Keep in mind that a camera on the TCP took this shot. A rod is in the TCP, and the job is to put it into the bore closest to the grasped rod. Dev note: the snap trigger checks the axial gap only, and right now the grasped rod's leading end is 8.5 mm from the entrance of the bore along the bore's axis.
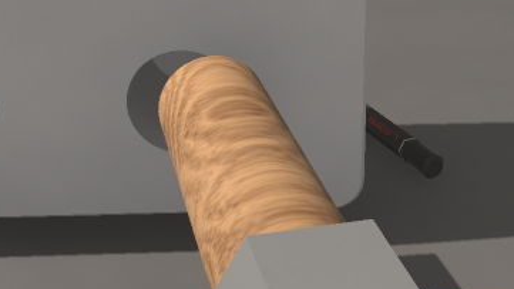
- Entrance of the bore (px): (182, 102)
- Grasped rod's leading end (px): (212, 106)
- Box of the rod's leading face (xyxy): [158, 55, 264, 155]
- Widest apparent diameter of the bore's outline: 112 px
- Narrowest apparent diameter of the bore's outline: 102 px
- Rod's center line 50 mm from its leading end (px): (263, 219)
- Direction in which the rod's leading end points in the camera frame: [-0.27, -0.33, 0.90]
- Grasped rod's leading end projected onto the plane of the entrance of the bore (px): (214, 92)
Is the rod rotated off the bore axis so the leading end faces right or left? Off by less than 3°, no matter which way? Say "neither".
Left
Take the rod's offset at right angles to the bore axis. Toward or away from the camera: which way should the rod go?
Away from the camera
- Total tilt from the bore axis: 12°
